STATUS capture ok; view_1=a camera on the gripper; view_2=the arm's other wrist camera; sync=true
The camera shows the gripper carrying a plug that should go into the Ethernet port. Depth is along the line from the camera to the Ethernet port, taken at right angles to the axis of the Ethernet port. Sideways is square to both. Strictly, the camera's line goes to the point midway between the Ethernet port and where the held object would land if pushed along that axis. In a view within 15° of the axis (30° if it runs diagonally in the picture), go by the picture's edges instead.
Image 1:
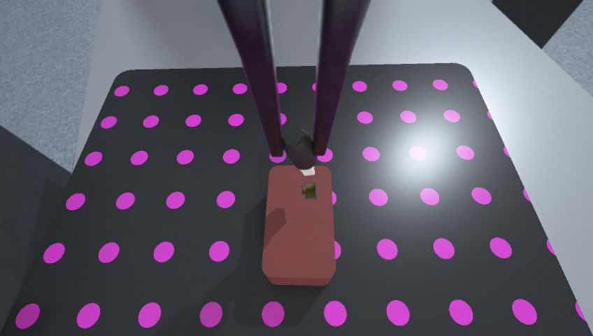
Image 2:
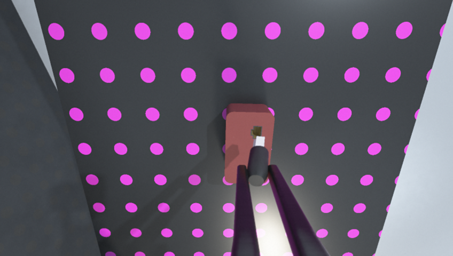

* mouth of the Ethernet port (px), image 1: [310, 190]
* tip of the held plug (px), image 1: [309, 166]
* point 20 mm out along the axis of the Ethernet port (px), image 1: [311, 177]
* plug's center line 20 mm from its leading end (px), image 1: [303, 155]
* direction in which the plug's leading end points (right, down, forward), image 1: [0.21, 0.33, 0.92]
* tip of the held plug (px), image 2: [260, 142]
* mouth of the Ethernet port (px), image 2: [257, 132]
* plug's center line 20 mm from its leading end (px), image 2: [258, 156]
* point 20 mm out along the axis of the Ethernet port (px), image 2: [260, 140]
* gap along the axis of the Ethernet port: 29.6 mm
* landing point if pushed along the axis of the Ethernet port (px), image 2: [255, 129]
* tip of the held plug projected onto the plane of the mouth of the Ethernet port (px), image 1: [308, 186]
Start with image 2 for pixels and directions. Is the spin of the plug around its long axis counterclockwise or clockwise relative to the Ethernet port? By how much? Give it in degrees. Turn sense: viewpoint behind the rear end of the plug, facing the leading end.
2° counterclockwise
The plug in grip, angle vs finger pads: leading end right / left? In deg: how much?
11° right
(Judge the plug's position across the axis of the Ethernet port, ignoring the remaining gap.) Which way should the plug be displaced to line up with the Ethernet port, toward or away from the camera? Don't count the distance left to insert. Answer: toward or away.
away
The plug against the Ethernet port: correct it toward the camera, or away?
away
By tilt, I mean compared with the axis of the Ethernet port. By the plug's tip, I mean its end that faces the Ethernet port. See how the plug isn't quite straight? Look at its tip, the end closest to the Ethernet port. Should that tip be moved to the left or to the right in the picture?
Left
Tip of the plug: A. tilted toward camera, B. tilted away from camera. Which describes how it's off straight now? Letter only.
A
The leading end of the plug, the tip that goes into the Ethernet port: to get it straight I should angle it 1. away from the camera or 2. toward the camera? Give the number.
1
